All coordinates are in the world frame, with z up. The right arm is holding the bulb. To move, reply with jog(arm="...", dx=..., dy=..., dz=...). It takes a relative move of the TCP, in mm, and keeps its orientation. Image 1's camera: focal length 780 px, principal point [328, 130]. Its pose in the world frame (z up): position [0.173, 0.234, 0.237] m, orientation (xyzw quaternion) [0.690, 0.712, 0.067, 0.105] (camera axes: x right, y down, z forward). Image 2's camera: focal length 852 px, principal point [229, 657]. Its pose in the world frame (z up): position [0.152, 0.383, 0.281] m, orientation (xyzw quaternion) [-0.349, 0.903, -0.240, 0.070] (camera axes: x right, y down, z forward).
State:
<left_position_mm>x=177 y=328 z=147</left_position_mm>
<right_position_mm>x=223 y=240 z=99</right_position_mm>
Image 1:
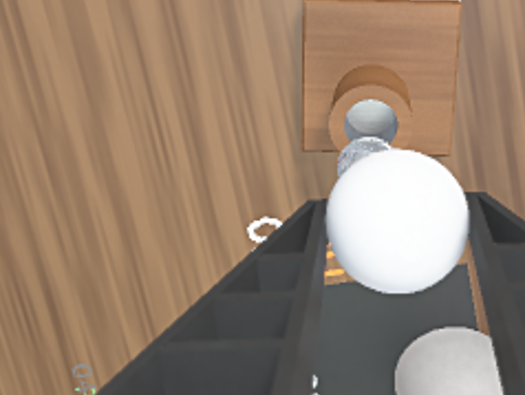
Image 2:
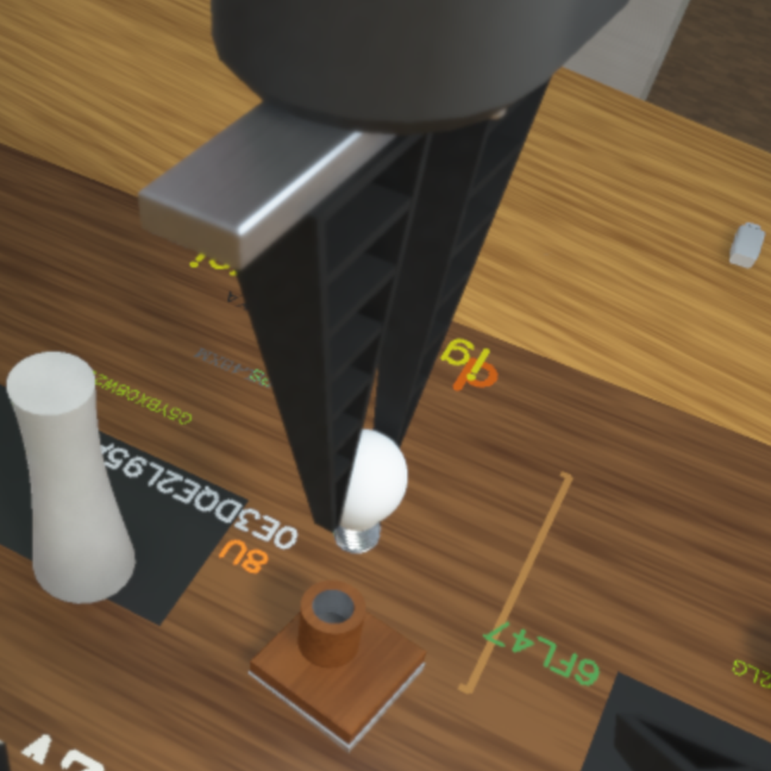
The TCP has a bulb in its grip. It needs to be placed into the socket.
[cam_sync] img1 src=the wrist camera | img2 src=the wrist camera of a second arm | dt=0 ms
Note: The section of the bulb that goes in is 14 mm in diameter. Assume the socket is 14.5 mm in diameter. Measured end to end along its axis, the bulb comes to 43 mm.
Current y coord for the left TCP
328
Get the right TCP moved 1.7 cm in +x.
jog(arm="right", dx=17, dy=0, dz=0)
